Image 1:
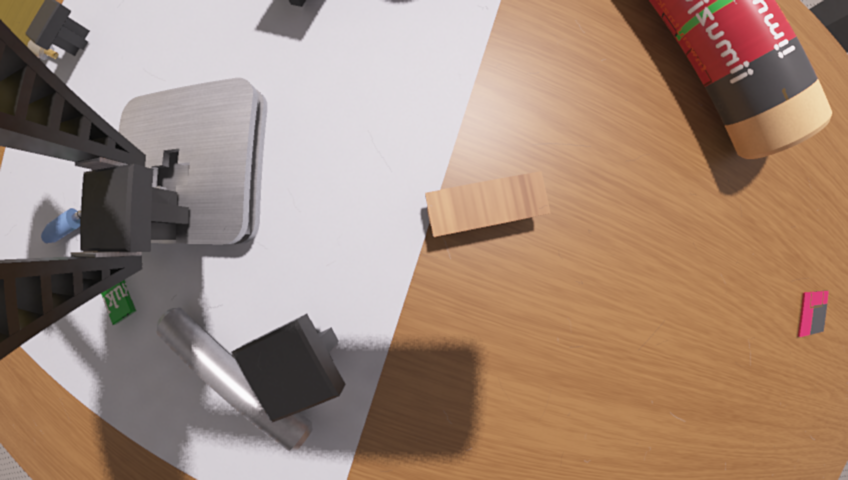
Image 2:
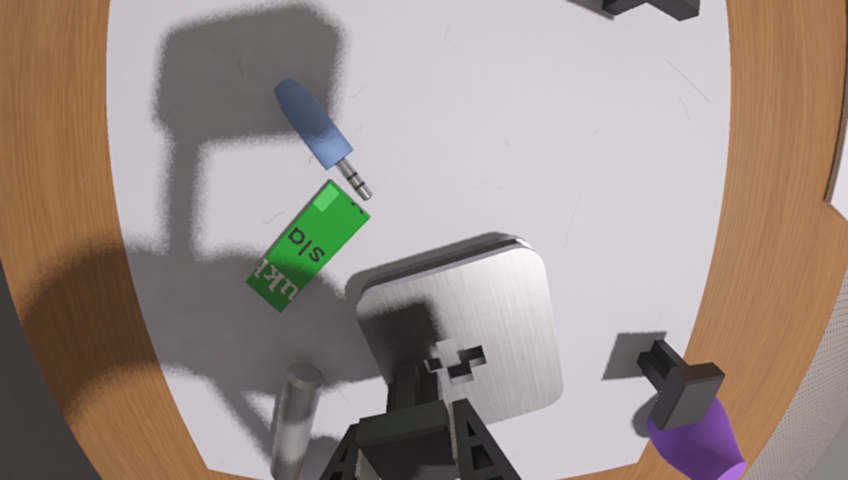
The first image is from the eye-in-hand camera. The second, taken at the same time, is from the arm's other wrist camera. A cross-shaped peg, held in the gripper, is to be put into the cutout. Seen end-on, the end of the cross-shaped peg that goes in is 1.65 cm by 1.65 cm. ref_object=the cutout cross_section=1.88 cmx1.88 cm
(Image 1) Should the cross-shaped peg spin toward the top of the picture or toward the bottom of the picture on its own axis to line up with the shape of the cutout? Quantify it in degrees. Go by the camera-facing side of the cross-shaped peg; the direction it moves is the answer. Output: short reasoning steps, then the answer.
Across its tip, its midline runs from (170, 240) to (171, 192)
Matched to the cutout, that would run from (169, 240) to (171, 192)
So it's rolled about 1° toward the top of the picture
=> down, 1°

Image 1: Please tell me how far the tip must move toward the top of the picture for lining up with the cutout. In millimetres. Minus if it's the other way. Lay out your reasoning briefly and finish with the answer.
Tip at (170, 216), cutout at (168, 175)
Gap along the axis ≈ 1.5 mm
Pushed straight in, it lands at (172, 216)
Its miss has a component of 40.0 px toward the bottom of the picture
Scale that way ≈ 2.86 px/mm
Offset = 40.0 / 2.86 = 14.0 mm
=> 14.0

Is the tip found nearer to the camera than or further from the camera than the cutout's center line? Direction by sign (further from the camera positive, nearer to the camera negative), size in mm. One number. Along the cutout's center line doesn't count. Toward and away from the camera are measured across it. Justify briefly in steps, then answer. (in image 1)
Image 1: tip at (170, 216), cutout at (168, 175)
Image 2: tip at (415, 383), cutout at (456, 362)
Let g be the gap along the axis, d the offset away from image 1's camera, and s the offset downward in image 1
s ≈ 14.0 mm
In image 1 it looks -4.2 mm out along the axis: 0.64 g + 0.76 d - 0.06 s = -4.2
In image 2 it looks 5.0 mm out along the axis: 0.6 g - 0.8 d - 0.03 s = 5.0
Solving: g = 1.5 mm, d = -5.7 mm
=> -5.7

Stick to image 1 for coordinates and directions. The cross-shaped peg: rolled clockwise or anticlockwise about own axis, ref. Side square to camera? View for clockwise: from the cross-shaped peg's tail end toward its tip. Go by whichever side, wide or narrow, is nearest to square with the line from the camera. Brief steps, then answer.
Across its tip, its midline runs from (170, 240) to (171, 192)
Square to the camera, that would run from (168, 239) to (173, 192)
So it's rolled about 6° anticlockwise
=> anticlockwise
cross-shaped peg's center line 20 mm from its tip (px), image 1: (132, 212)
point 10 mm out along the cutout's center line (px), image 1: (151, 170)
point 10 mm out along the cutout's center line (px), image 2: (459, 381)
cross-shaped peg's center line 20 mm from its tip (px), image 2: (414, 427)
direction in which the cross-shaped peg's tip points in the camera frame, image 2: [-0.01, -0.31, 0.95]
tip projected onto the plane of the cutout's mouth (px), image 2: (415, 380)

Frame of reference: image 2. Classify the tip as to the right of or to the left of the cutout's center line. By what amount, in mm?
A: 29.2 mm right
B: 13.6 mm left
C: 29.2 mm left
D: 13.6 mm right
B

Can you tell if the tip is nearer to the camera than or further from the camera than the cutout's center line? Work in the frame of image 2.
further

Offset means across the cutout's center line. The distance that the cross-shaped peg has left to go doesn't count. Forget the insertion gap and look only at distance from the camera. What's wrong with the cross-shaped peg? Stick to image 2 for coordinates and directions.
Too far from the camera.
